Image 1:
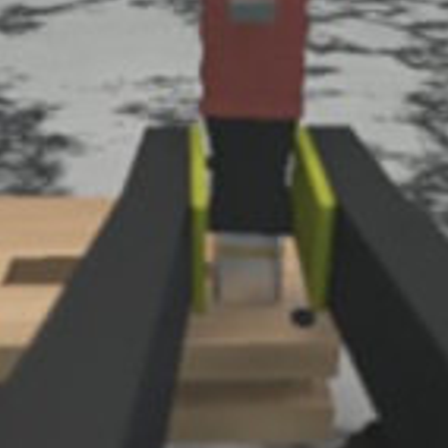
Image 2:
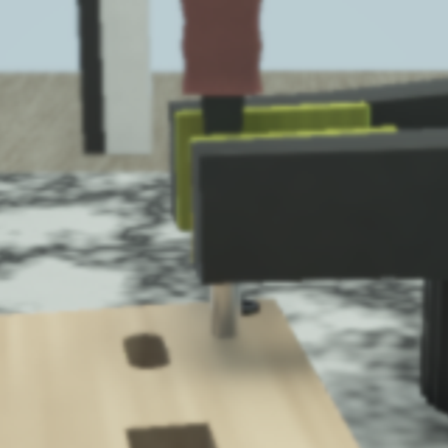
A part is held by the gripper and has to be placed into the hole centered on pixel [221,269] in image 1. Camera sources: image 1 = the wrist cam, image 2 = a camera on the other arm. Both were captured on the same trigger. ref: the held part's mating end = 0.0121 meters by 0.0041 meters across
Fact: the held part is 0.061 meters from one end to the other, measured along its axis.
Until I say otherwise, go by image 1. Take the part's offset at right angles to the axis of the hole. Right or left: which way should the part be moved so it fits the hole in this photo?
left

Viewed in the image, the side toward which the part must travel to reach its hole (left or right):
Left

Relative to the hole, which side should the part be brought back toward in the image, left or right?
Left

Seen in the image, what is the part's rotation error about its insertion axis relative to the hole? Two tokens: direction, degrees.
clockwise 8

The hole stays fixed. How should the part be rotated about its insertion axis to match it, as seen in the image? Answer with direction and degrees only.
counterclockwise 8 degrees

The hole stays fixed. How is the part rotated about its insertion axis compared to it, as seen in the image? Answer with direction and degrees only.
clockwise 8 degrees

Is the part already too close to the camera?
Yes

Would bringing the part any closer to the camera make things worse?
Yes

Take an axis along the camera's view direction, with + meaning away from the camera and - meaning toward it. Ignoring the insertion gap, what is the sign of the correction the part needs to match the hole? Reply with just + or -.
+

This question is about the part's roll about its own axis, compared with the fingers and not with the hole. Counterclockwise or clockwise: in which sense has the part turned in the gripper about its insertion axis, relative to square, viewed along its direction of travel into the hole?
Clockwise

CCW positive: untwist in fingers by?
+8°

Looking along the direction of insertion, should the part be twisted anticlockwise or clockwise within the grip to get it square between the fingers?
anticlockwise
